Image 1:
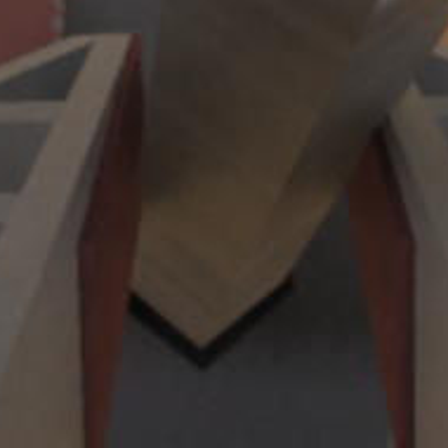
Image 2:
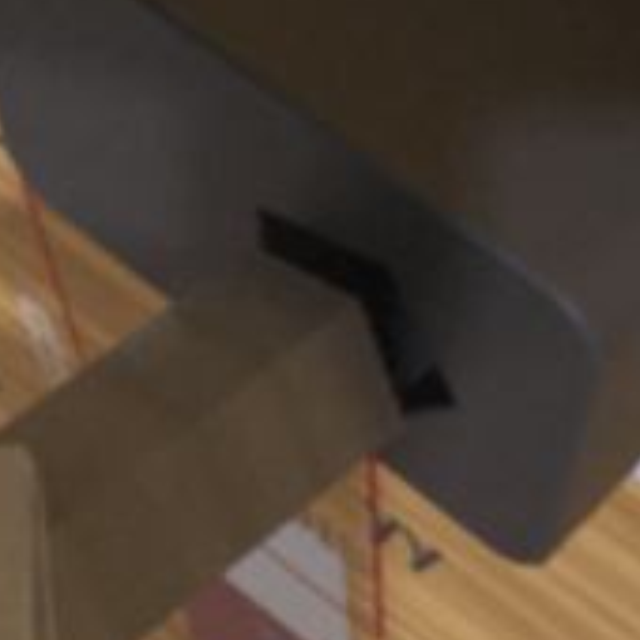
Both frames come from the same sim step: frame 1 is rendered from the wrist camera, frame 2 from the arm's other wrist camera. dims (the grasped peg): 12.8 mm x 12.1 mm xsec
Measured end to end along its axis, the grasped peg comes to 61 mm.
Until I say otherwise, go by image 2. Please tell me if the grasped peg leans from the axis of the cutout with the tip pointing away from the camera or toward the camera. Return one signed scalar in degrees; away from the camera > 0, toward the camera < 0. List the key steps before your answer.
If it were straight, the grasped peg would be seen about 66° from end-on
It's seen about 61° from end-on
Its back end leans 66 - 61 = 5° toward the camera, so its tip points away from the camera
Final answer: +5
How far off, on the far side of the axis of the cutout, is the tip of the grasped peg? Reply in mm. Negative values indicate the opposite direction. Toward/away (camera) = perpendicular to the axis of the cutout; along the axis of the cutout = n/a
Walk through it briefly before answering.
Tip at (324, 347), cutout at (347, 324)
Gap along the axis ≈ 2.0 mm
Pushed straight in, it lands at (348, 324)
Its miss has a component of 1.2 px toward the camera
Scale that way ≈ 7.7 px/mm
Offset = 1.2 / 7.7 = 0.2 mm
Final answer: -0.2
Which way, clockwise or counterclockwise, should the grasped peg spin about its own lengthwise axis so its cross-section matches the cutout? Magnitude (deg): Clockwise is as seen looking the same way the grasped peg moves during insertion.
Counterclockwise, 1°
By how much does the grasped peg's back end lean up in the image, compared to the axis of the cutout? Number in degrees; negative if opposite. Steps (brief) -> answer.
Tip at (324, 347)
10 mm back along its center line: (191, 448)
If it were straight, that would be at (199, 467)
The difference has a component of 18.8 px up in the image
At about 18.88 px/mm, that's 18.8 / 18.88 = 1.0 mm
Its back end leans asin(1.0 / 10) = 6° that way, so its tip points down in the image
Final answer: +6
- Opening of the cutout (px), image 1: (200, 257)
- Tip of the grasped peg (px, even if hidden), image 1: (201, 253)
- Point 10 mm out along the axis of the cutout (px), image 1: (195, 230)
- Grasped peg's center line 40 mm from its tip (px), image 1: (277, 49)
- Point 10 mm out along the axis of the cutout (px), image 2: (223, 443)
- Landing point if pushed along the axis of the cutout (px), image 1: (202, 258)
